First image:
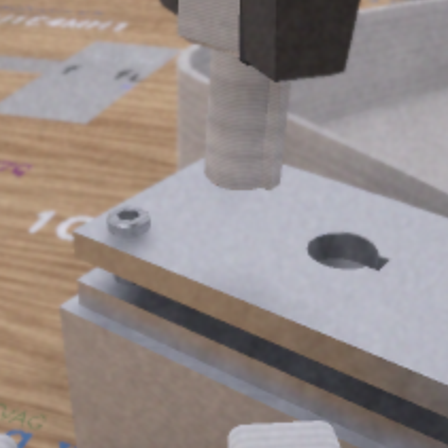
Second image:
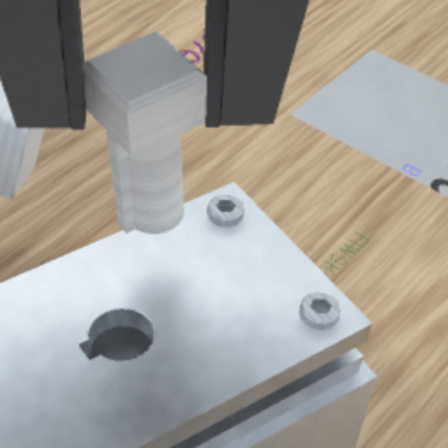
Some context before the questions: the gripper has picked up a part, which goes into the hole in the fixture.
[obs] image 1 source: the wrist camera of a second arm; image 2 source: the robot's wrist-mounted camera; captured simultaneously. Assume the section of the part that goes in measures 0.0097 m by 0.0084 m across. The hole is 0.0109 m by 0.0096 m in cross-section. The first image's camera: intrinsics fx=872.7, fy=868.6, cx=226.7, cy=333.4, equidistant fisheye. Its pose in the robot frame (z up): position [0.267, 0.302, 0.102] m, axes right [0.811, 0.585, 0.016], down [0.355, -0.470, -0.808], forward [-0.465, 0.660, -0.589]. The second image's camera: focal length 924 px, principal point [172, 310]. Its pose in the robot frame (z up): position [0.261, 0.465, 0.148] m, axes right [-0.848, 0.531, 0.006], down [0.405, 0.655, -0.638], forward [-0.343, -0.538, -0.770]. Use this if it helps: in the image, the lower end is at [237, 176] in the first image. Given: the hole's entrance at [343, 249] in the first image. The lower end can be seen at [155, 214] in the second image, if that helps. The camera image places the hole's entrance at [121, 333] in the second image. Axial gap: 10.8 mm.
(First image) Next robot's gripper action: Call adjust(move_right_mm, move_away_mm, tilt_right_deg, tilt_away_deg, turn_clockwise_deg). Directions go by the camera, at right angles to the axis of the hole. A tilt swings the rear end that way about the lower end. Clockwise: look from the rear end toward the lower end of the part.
adjust(14.1, 1.9, -3, 2, 1)
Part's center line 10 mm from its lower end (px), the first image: [243, 103]
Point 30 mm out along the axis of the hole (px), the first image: [362, 31]
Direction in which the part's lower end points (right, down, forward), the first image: [-0.06, 0.78, 0.62]
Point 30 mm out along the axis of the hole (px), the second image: [112, 177]
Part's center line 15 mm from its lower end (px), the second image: [148, 135]
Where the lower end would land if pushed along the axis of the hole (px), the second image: [155, 265]
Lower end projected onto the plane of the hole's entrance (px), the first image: [235, 249]

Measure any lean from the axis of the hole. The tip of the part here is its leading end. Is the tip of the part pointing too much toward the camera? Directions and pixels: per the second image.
No

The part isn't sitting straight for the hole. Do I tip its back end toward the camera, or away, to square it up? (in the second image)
Away
